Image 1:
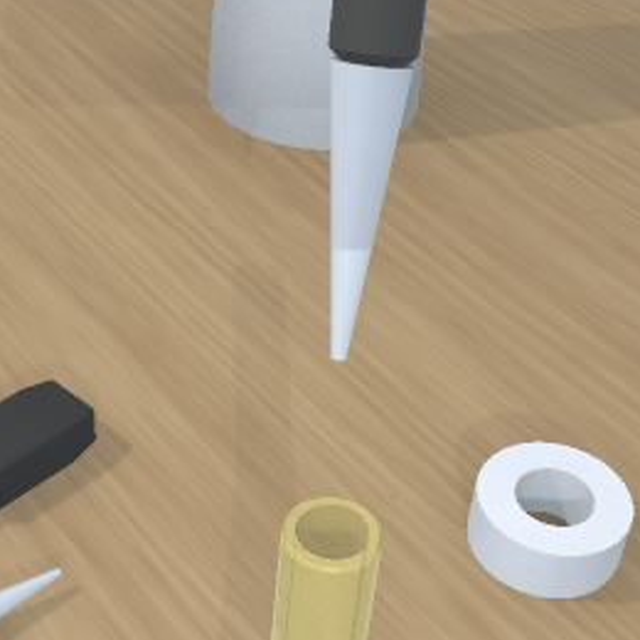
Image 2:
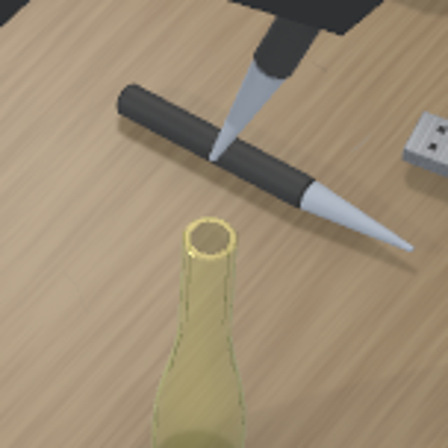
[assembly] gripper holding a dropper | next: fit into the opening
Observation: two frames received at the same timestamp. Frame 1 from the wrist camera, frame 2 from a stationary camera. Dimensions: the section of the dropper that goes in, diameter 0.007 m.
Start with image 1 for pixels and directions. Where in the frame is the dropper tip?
(338, 358)
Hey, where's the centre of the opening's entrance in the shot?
(332, 531)
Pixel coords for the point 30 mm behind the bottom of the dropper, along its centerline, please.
(377, 17)
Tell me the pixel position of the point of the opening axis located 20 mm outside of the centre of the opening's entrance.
(351, 381)
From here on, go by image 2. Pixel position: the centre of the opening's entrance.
(210, 238)
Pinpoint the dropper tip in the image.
(212, 158)
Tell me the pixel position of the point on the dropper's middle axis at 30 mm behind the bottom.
(280, 51)
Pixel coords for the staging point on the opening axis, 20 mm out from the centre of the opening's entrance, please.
(213, 173)
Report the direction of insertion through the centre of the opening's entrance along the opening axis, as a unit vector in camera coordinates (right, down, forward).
[-0.02, 0.60, 0.80]
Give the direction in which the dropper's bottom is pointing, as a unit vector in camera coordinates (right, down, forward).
[-0.38, 0.61, 0.70]
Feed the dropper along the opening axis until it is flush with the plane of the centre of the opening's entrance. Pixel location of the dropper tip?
(208, 231)
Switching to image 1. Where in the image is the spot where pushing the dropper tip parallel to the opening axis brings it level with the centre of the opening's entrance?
(318, 529)
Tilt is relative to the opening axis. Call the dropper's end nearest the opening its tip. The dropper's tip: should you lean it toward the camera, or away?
away
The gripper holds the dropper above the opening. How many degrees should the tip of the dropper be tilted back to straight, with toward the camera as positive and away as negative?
-21.4°
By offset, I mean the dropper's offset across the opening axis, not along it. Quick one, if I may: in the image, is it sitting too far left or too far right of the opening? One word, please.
left
